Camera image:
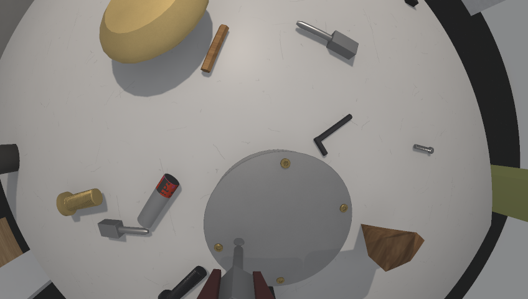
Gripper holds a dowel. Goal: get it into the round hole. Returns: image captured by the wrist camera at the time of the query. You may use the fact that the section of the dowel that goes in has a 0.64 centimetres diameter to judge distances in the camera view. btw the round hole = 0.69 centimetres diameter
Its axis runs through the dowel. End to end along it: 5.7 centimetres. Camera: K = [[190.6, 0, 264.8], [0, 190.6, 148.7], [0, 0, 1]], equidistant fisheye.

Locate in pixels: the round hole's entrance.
(238, 242)
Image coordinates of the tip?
(238, 246)
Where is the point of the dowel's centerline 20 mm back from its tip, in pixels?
(237, 263)
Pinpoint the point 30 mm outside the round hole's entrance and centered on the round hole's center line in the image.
(238, 268)
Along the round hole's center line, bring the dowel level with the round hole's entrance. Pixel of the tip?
(238, 245)
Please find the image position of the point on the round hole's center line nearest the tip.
(238, 243)
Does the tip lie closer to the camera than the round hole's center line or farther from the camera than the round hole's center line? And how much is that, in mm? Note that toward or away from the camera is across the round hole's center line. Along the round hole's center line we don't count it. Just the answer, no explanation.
2.9 mm farther
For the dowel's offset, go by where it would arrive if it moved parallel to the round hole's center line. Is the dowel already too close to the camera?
No
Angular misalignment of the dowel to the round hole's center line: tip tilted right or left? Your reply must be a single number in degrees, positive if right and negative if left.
+1
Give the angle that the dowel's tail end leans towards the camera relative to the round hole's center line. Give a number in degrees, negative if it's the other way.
-1
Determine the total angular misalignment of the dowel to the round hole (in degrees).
1
